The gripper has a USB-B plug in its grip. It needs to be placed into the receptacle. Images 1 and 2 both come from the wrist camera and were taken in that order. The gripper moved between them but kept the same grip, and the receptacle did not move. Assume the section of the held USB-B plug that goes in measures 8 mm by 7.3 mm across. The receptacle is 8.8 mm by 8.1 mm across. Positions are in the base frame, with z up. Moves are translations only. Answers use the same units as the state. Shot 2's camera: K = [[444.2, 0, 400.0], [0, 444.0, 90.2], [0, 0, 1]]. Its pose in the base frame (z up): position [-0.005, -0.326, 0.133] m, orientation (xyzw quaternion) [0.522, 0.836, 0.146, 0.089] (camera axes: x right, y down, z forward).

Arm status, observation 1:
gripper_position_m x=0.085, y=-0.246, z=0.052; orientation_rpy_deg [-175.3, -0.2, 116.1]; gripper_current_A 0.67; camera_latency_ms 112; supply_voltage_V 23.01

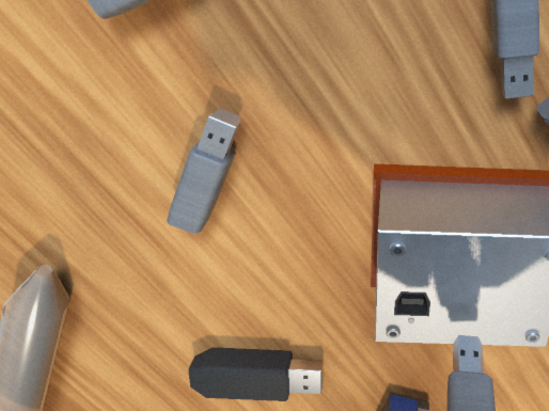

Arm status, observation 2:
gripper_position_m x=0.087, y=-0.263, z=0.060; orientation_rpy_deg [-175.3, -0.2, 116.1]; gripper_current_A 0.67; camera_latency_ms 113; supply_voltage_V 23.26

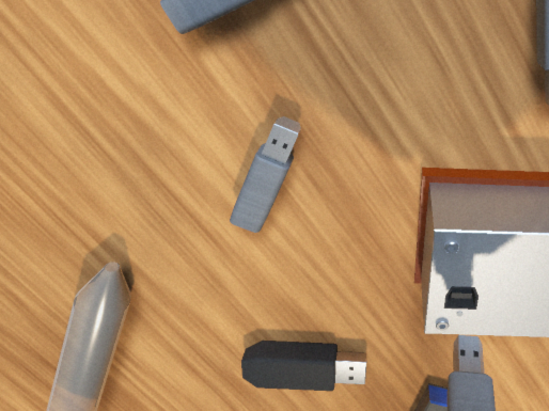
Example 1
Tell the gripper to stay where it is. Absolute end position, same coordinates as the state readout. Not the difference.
x=0.087, y=-0.263, z=0.060
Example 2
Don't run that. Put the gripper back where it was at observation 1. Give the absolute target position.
x=0.085, y=-0.246, z=0.052
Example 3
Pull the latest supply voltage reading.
23.26 V
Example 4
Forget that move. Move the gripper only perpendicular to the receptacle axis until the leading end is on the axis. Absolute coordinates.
x=0.086, y=-0.263, z=0.060
